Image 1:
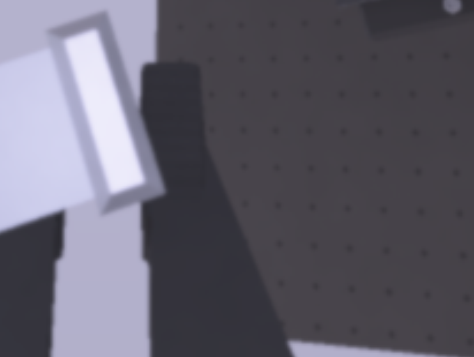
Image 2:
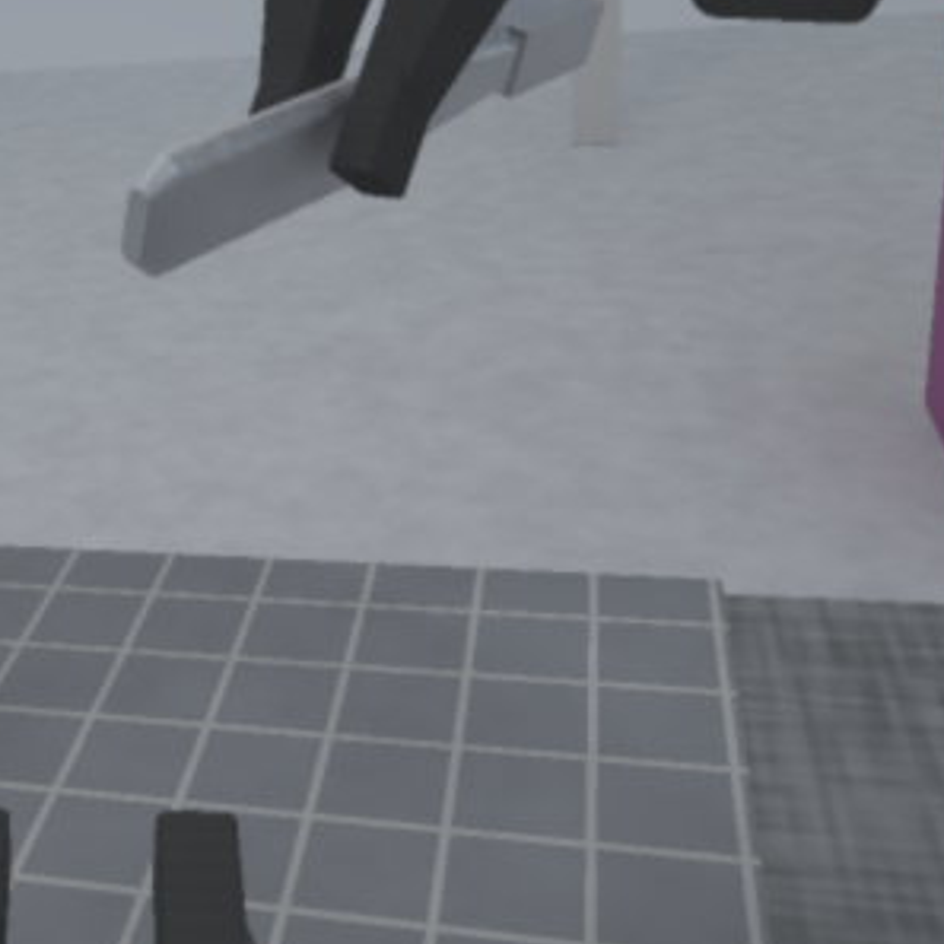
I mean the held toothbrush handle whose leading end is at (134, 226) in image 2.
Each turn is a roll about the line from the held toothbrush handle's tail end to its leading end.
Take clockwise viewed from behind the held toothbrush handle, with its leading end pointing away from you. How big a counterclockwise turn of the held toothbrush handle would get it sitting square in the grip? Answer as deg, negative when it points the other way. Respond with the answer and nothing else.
-19
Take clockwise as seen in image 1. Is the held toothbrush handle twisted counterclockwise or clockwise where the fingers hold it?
Counterclockwise
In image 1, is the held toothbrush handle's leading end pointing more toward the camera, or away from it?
Away
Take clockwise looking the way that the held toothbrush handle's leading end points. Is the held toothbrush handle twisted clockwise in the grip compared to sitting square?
No
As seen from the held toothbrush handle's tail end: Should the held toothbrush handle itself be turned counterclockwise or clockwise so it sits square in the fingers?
Clockwise
